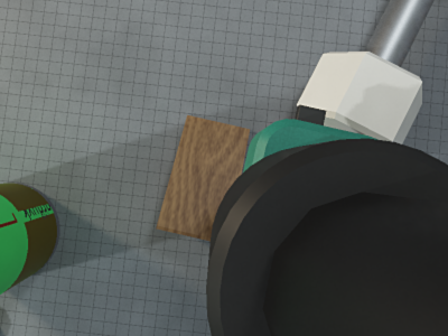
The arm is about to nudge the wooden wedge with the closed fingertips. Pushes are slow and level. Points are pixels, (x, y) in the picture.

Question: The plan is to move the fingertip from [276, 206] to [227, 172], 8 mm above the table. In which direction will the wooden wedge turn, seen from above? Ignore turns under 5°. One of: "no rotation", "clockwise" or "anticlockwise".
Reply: anticlockwise
